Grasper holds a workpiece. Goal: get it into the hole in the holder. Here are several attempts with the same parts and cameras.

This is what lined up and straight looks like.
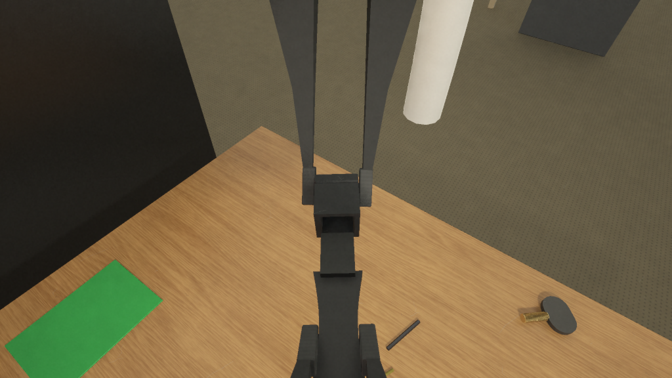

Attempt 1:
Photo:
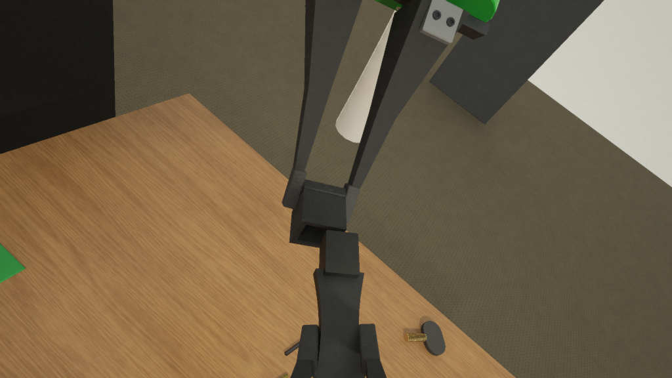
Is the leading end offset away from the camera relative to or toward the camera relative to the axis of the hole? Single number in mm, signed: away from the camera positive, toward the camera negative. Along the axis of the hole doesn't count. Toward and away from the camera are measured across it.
-2.9
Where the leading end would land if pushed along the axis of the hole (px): (338, 233)

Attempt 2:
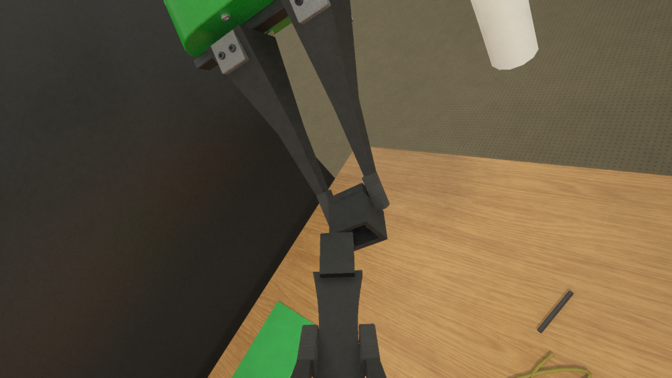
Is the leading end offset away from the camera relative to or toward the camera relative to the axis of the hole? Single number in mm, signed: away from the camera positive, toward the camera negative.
-11.8
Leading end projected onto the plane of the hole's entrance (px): (337, 227)

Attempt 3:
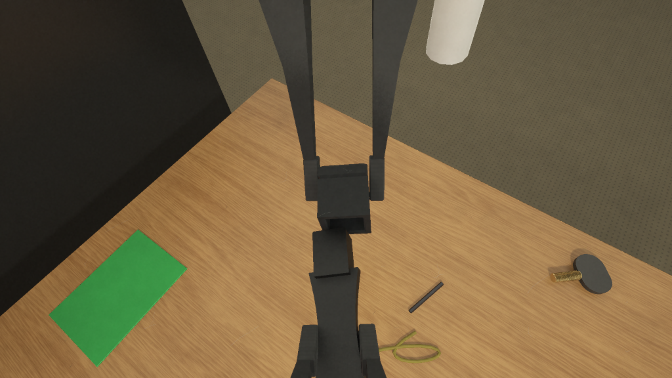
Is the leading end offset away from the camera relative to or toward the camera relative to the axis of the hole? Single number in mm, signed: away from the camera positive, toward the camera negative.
9.8
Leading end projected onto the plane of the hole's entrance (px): (332, 233)

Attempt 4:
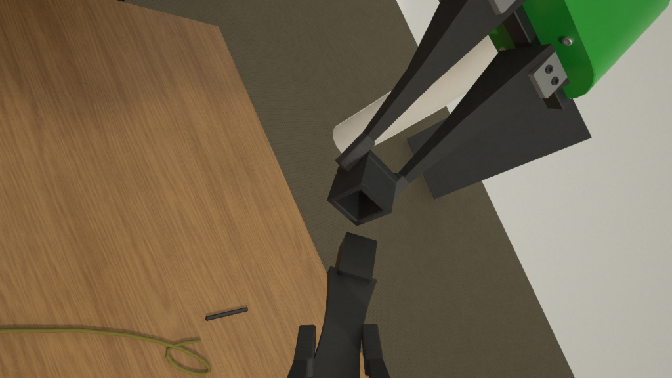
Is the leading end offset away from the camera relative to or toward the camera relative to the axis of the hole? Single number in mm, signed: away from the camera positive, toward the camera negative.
15.4
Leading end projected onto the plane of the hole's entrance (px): (361, 226)

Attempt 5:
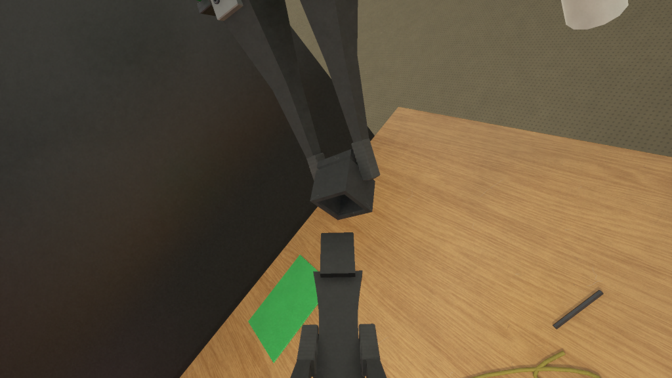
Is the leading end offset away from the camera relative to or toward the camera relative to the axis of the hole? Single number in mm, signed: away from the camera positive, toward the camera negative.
5.3
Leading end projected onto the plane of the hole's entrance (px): (341, 211)

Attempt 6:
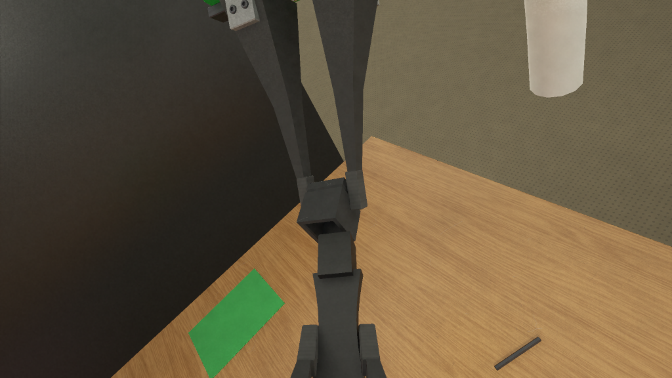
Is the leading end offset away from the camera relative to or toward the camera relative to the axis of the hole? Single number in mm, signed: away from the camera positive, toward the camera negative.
-3.4
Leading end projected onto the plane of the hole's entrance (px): (339, 231)

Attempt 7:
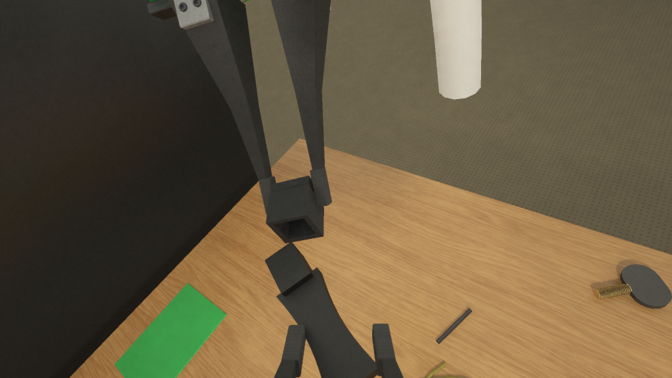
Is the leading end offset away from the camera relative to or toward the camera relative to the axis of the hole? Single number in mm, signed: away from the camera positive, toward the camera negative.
2.5
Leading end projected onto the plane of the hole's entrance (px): (286, 231)
